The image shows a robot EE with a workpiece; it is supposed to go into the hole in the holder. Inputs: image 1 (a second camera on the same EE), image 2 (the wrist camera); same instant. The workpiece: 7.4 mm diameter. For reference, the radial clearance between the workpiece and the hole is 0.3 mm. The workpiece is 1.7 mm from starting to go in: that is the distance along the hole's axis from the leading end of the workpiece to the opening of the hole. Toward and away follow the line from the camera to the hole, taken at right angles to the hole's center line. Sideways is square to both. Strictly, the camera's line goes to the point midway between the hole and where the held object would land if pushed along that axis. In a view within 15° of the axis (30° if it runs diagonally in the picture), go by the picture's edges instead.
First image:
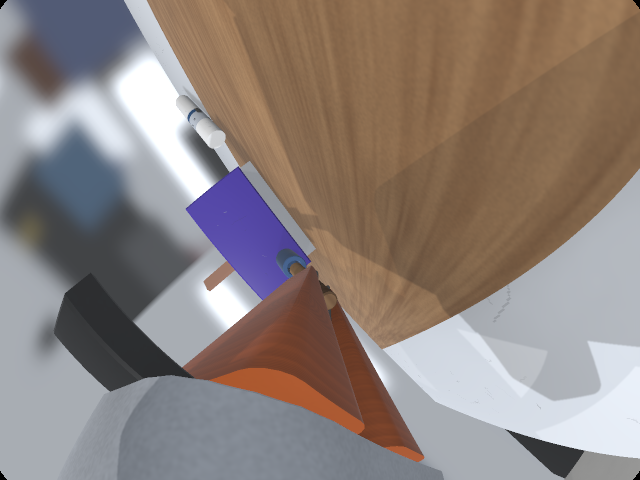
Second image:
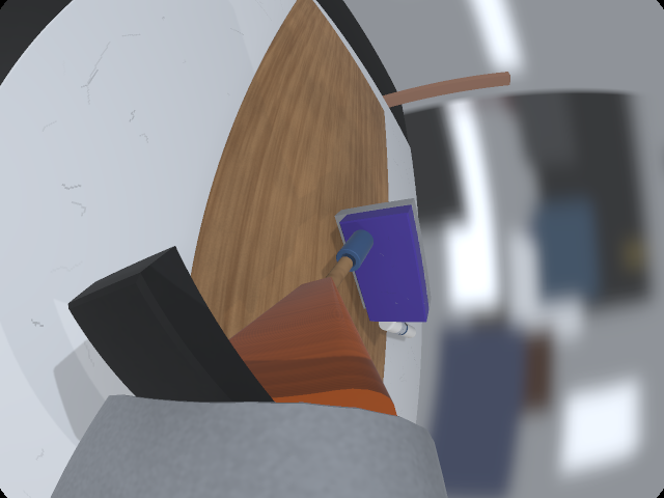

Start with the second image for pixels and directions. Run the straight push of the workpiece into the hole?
Yes. It's lined up and straight, so push it straight in.
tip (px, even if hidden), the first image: (295, 268)
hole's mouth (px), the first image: (295, 267)
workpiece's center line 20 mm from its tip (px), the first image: (306, 279)
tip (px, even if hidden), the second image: (346, 262)
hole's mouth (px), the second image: (347, 260)
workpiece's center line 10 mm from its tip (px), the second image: (339, 272)
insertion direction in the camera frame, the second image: [0.41, -0.47, 0.79]
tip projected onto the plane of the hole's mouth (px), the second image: (347, 260)
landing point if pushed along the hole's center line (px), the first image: (295, 268)
